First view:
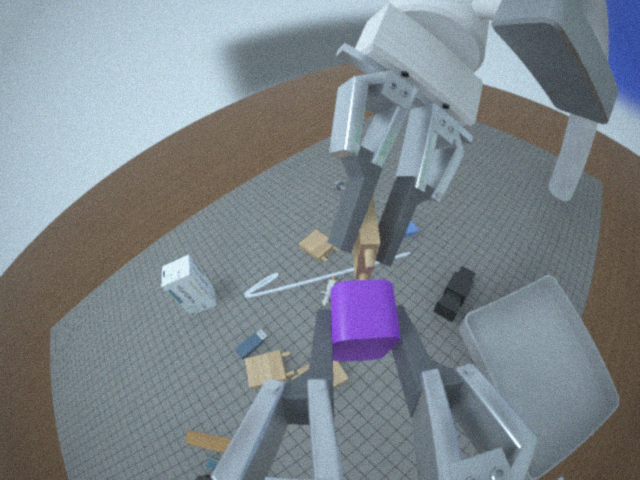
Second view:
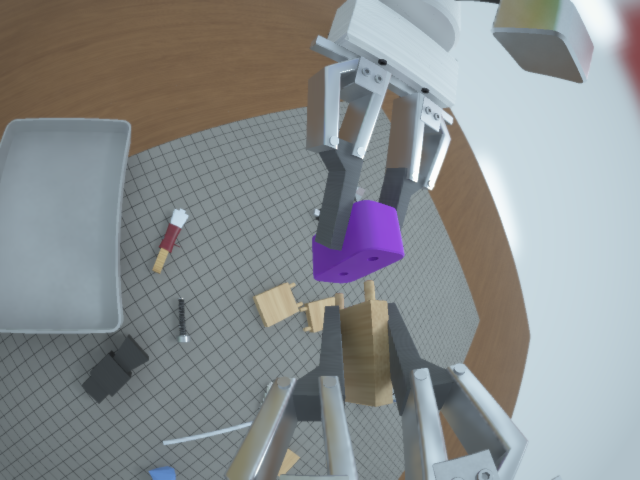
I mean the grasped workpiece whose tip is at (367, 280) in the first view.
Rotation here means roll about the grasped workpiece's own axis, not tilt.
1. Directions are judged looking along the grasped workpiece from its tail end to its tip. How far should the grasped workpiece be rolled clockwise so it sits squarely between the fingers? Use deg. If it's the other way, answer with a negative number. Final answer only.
-31
